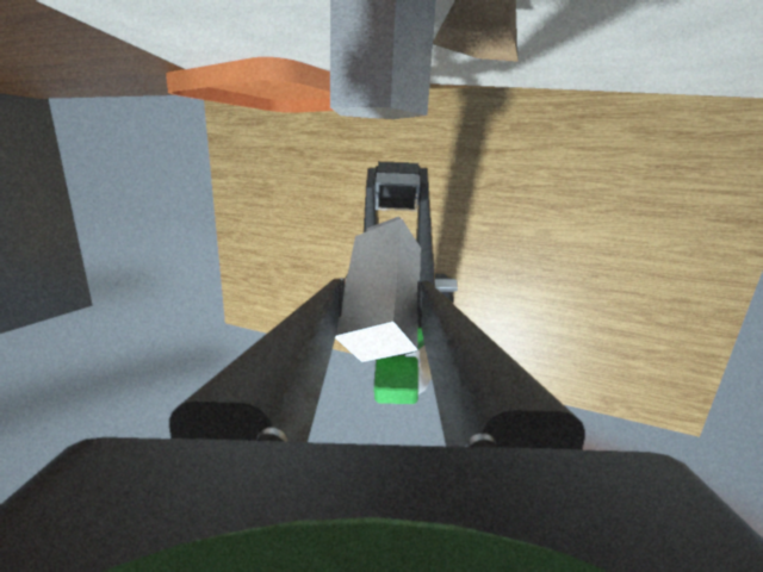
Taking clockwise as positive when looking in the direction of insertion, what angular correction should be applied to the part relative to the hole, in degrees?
30°

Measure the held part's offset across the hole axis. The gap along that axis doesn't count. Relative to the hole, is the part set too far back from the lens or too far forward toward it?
Too far back from the lens, 5.8 mm.

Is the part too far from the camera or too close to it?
Too far from the camera, by 5.8 mm.

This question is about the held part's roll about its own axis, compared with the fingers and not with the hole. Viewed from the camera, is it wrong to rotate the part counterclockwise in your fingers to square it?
Yes

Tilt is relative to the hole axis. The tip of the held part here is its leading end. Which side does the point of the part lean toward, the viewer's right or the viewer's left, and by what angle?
The viewer's right, 3°

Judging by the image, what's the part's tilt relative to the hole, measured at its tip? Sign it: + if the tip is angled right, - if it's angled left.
3°

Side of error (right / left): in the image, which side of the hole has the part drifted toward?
Left
